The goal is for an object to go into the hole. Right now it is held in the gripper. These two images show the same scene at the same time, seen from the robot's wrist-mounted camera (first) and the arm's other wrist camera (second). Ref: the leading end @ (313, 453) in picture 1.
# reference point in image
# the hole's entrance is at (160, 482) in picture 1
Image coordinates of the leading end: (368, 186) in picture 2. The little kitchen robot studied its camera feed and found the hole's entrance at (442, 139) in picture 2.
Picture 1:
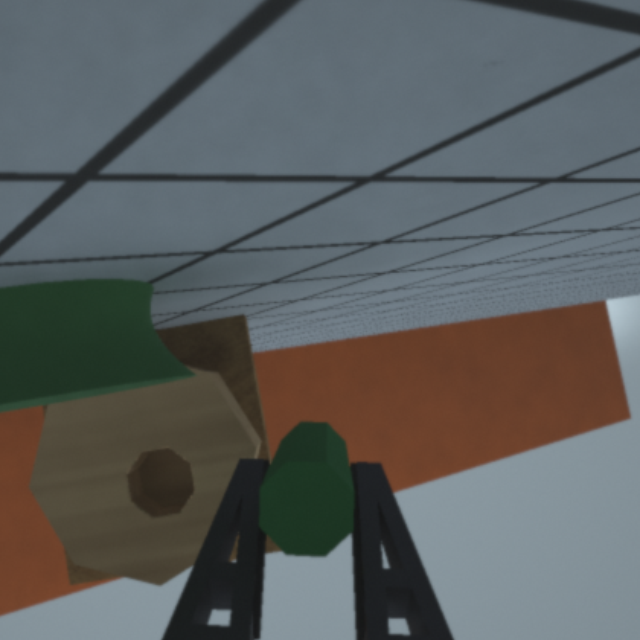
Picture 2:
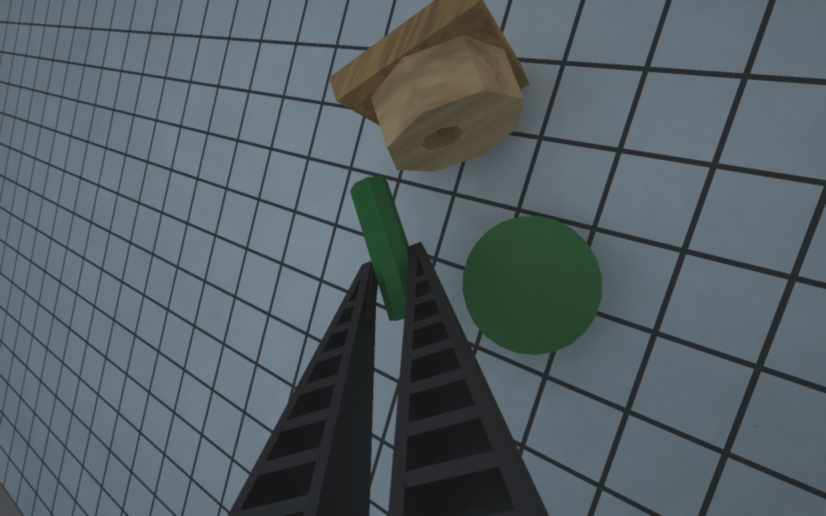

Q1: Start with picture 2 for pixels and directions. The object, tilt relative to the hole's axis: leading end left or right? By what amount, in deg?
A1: left, 1°
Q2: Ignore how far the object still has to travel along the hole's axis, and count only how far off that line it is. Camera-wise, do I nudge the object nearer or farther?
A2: nearer
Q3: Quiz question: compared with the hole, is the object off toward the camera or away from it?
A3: Away from it
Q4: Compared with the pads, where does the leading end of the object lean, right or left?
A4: left
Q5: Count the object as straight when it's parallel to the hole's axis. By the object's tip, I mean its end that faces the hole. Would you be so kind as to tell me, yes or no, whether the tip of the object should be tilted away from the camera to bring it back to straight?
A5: No
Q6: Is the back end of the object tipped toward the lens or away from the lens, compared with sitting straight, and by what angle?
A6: Toward the lens, 3°
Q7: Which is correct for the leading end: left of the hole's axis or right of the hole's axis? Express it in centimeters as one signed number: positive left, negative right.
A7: +3.3
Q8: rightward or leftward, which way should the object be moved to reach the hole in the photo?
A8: rightward
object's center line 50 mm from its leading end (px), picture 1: (307, 501)
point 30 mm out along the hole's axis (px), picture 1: (131, 504)
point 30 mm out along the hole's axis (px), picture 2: (468, 212)
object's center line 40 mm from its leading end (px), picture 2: (397, 275)
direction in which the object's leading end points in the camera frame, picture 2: [-0.30, -0.92, 0.26]
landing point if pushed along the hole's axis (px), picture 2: (367, 182)
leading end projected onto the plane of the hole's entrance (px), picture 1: (313, 453)
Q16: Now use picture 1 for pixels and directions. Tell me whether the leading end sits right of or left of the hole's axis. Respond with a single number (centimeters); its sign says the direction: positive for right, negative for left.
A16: +3.6
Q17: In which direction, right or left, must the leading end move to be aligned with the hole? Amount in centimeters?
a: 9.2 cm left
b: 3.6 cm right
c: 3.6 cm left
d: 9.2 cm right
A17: c
